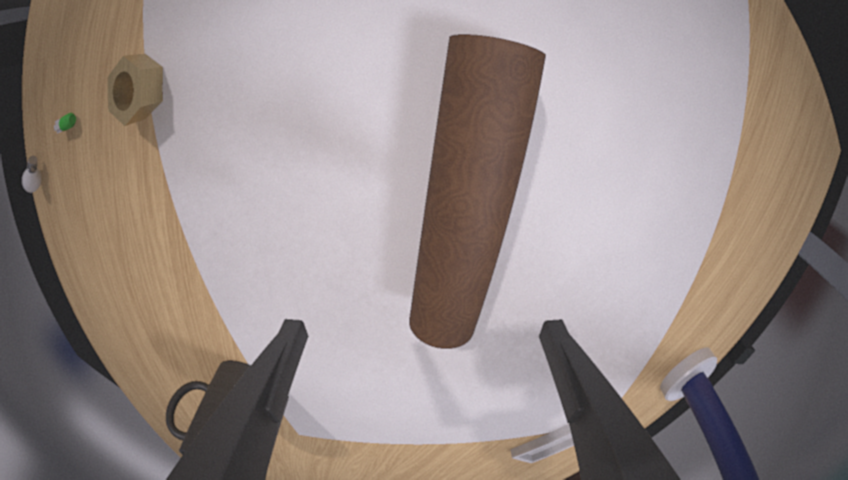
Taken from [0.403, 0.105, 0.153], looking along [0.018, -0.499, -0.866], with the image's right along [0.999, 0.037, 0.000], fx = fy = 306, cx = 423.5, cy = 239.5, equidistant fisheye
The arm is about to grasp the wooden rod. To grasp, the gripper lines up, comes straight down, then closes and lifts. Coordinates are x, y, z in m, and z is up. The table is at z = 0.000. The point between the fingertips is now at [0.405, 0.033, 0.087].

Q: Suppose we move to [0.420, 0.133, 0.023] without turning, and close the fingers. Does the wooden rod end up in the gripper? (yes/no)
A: no
